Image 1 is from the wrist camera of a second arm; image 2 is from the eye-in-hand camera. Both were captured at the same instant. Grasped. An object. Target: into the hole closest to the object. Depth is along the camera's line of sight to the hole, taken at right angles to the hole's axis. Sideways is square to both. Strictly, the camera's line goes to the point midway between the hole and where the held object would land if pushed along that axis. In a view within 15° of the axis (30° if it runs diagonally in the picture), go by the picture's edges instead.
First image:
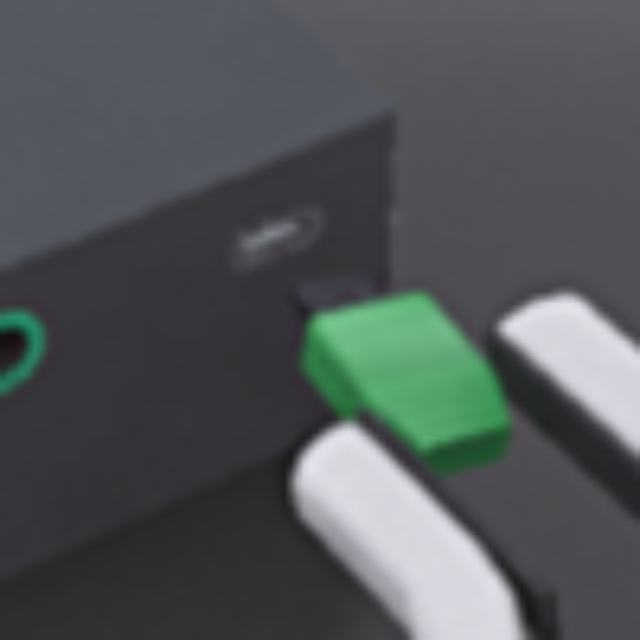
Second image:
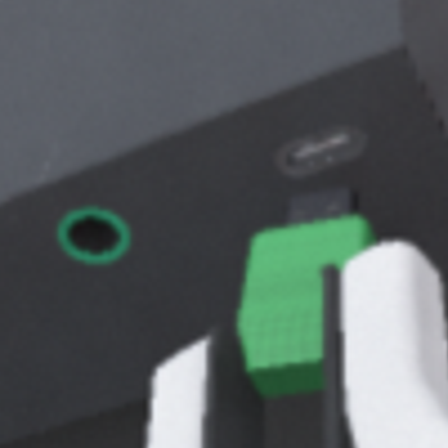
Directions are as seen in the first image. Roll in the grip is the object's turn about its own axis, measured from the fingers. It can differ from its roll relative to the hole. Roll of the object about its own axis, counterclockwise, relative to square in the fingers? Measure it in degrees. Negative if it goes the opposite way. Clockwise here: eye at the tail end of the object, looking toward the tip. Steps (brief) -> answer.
Across its tip, its midline runs from [289, 295] to [364, 278]
Square in the fingers, that would run from [289, 305] to [364, 267]
So it's rolled about 19° clockwise
Answer: -19

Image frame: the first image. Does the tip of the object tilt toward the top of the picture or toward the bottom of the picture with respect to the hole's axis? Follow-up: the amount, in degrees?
5° up

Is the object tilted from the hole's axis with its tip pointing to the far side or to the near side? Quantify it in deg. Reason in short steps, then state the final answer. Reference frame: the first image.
Tip at [327, 286]
20 mm back along its center line: [433, 414]
If it were straight, that would be at [454, 406]
The difference has a component of 8.2 px to the near side
At about 6.35 px/mm, that's 8.2 / 6.35 = 1.3 mm
Its tail end leans asin(1.3 / 20) = 4° that way, so its tip points to the far side
Answer: 4° to the far side
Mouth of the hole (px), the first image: [276, 239]
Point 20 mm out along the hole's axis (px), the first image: [397, 353]
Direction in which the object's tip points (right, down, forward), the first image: [-0.44, -0.61, 0.66]
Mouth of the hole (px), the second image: [320, 150]
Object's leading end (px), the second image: [322, 198]
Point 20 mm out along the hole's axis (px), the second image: [323, 269]
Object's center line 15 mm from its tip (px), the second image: [309, 297]
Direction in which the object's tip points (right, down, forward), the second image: [0.10, -0.72, 0.68]
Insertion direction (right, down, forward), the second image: [0.00, -0.69, 0.72]
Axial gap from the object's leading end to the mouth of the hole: 8.6 mm
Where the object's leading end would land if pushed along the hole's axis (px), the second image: [320, 150]
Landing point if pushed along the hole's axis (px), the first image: [276, 238]

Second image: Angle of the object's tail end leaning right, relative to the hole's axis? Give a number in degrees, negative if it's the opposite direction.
-6

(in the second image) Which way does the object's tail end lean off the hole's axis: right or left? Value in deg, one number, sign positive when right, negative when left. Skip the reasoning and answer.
-6
